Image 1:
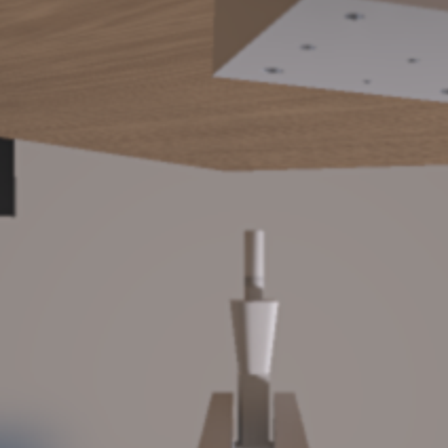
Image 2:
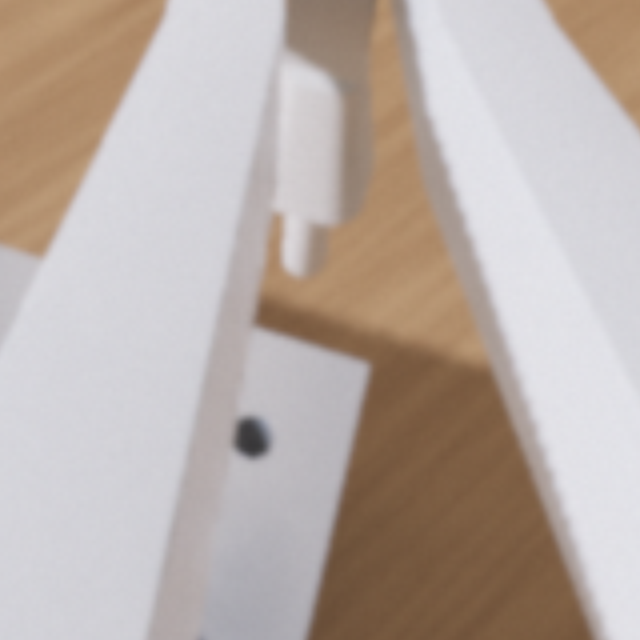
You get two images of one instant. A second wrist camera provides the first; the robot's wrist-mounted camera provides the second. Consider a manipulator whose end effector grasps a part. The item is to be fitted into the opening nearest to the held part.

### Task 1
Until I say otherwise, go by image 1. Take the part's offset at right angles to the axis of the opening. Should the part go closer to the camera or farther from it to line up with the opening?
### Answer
Closer
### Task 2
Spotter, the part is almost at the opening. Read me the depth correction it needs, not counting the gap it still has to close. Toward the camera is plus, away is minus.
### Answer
+2 mm
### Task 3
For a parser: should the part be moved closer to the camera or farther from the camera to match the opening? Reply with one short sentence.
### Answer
It should be moved closer to the camera.
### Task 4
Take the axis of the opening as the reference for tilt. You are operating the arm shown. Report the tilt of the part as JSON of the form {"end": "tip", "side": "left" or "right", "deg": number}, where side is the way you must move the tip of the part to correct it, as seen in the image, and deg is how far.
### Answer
{"end": "tip", "side": "right", "deg": 2.7}
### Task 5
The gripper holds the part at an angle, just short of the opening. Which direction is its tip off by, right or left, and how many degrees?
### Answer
Left, 2.7 degrees
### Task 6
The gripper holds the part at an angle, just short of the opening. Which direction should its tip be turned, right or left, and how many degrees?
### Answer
Right, 2.7 degrees
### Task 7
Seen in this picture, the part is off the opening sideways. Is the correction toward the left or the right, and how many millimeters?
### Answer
Toward the right, 2 mm
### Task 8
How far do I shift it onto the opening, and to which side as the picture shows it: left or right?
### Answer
2 mm to the right
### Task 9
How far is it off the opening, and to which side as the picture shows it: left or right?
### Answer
2 mm to the left
